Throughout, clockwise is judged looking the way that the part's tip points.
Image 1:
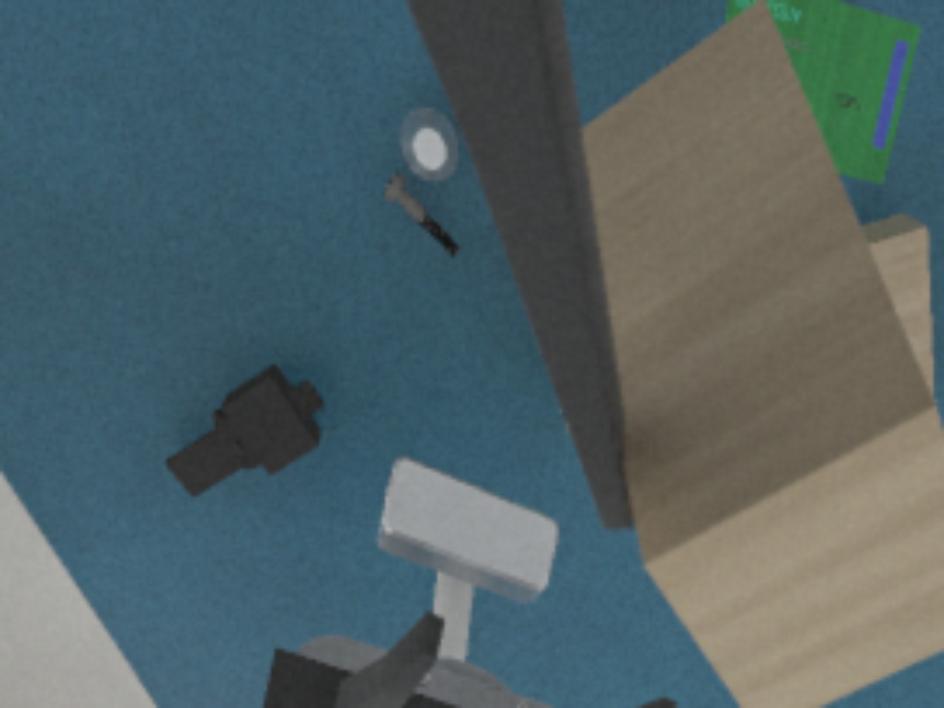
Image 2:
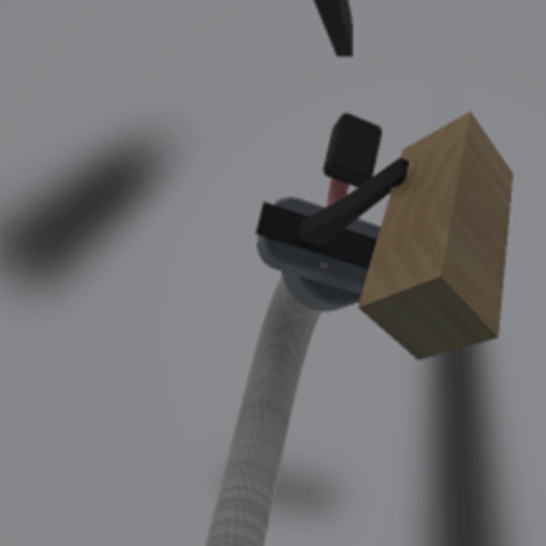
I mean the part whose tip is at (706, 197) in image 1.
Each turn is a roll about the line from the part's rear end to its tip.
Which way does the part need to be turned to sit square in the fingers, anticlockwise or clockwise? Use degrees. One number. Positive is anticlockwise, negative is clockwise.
-25

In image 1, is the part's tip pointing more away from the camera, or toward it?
Away

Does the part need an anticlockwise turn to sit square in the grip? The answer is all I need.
No
